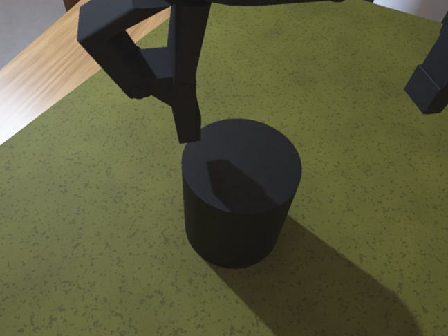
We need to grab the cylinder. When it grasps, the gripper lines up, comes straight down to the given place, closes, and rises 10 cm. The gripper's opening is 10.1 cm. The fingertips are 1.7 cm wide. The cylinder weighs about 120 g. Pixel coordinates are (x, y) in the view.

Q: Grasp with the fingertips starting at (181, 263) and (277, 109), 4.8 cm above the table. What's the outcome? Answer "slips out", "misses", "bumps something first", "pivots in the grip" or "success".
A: success
